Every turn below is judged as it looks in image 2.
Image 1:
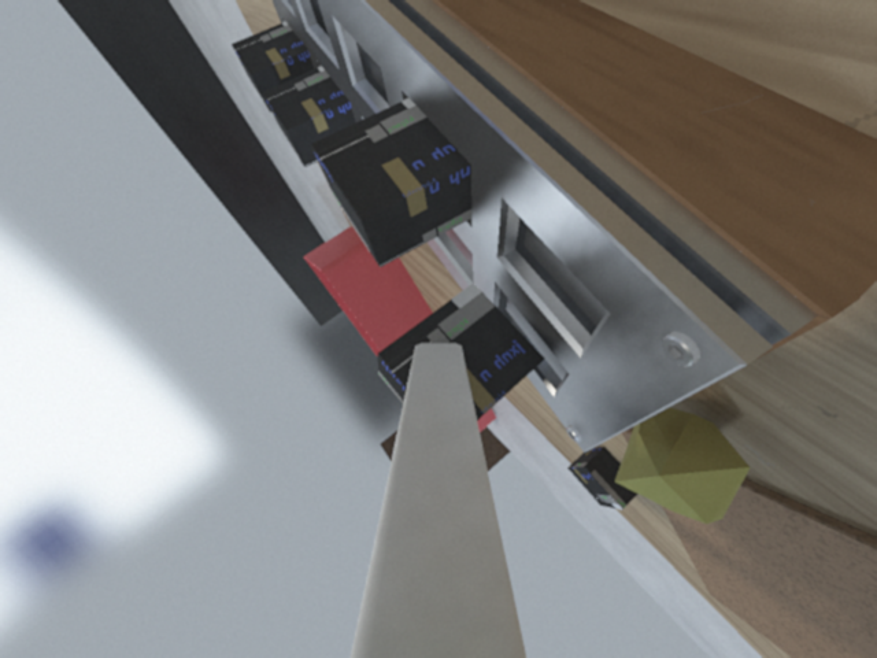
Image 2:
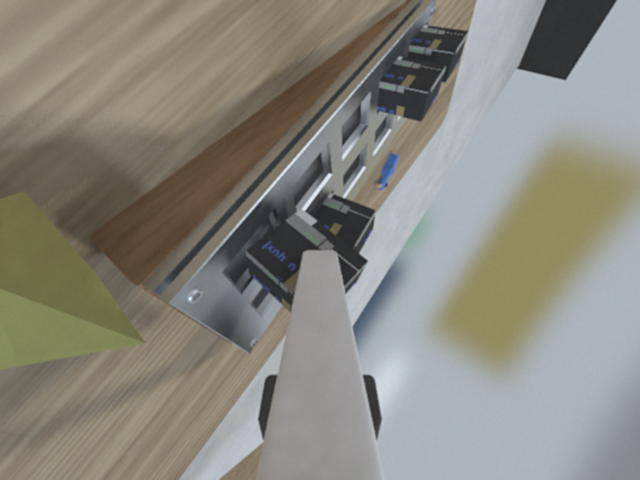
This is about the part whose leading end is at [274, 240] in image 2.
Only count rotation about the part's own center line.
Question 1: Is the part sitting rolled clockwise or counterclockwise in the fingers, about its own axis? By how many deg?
Clockwise, 10°
